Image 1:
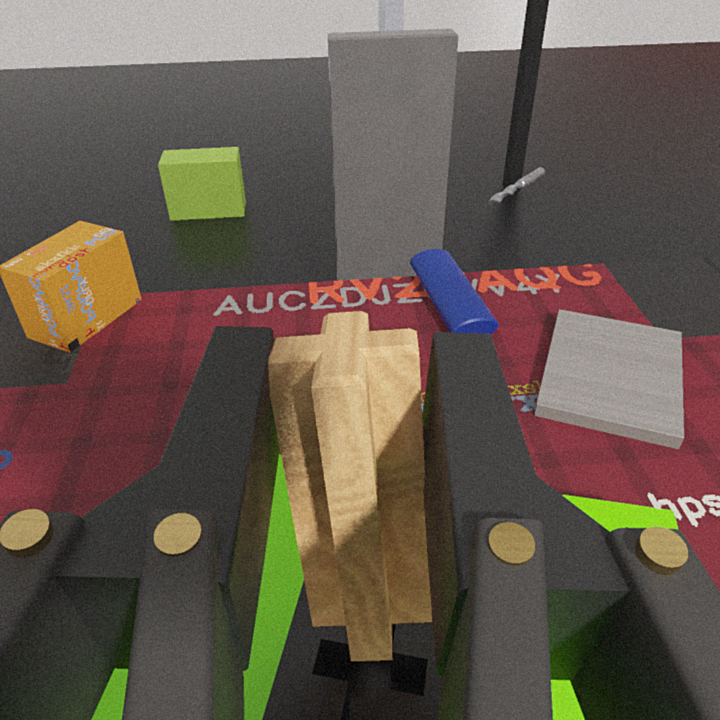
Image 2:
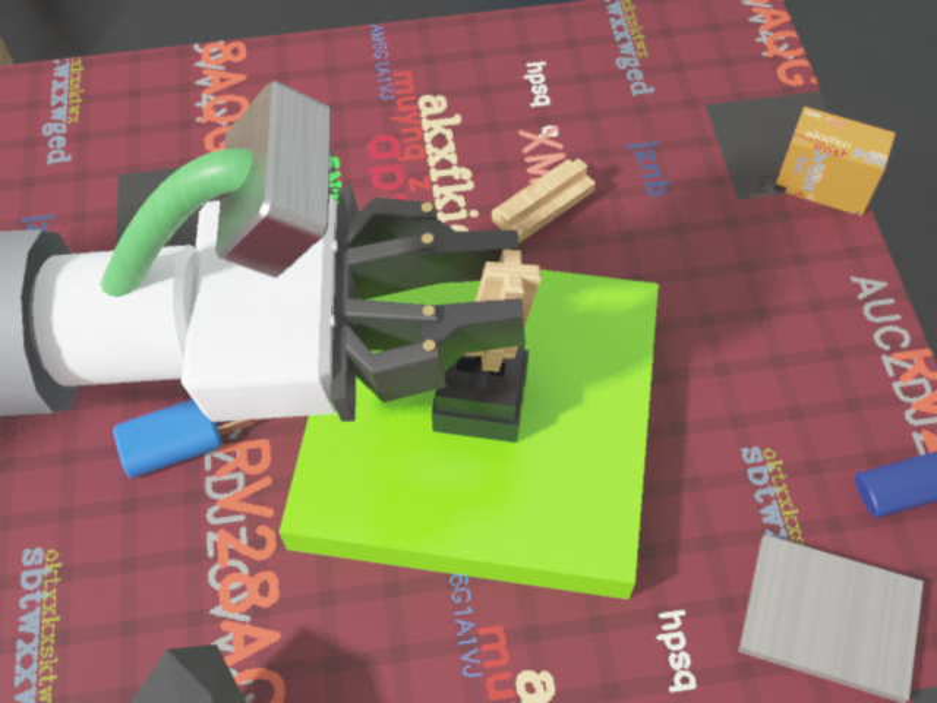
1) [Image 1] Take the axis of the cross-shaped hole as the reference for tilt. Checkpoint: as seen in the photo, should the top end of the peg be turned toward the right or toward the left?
right
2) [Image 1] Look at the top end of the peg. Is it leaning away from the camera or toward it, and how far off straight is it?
Away from the camera, 10 degrees
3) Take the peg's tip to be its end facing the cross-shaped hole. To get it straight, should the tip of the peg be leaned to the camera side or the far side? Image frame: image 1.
Lean it 10° to the far side.
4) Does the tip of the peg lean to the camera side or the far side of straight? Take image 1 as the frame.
It leans to the camera side, by 10°.
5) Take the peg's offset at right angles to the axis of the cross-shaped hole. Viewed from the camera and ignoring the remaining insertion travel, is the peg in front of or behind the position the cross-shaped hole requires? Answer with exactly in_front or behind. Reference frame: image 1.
behind
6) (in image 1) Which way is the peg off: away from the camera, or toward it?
away
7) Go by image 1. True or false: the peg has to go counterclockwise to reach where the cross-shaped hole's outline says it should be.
False.
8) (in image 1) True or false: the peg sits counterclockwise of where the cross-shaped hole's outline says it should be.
True.
